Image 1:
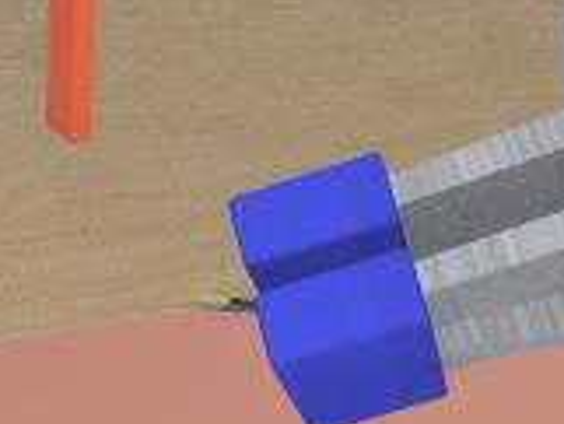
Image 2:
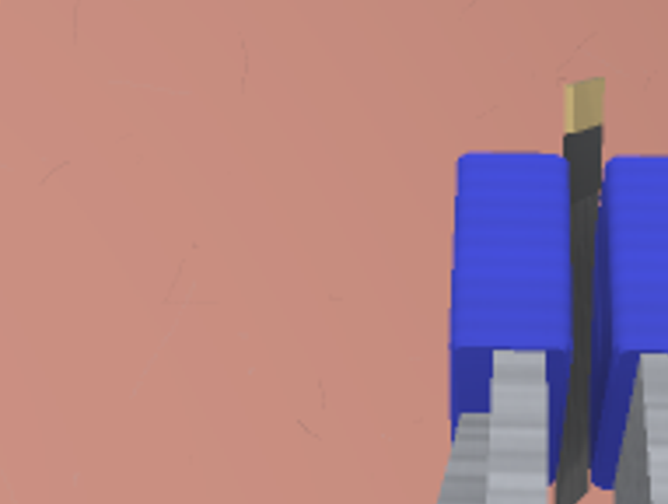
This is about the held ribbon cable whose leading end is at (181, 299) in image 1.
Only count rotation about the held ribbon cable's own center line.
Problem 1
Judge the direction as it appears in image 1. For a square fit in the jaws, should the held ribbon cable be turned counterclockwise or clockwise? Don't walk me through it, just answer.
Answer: Counterclockwise
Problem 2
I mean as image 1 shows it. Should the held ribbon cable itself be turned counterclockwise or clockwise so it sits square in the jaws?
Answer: Counterclockwise
